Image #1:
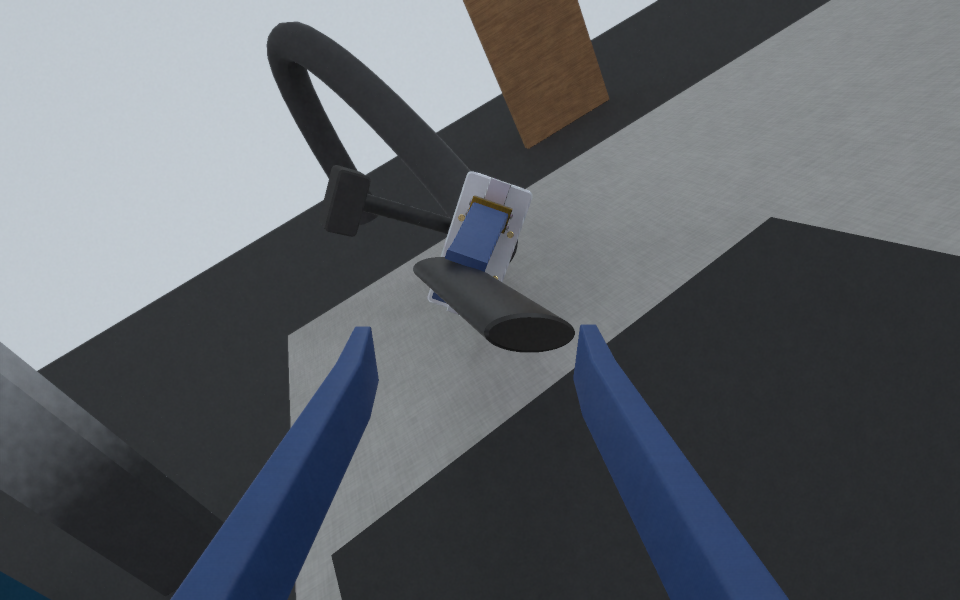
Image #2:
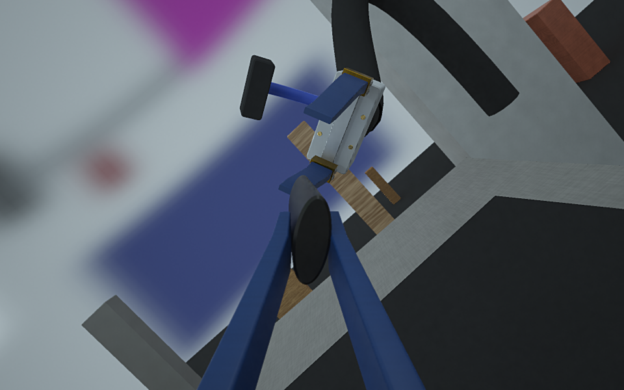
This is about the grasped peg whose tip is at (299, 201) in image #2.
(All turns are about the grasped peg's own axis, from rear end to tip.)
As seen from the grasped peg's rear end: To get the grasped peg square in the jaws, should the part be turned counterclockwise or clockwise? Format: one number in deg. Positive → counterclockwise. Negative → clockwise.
8.7
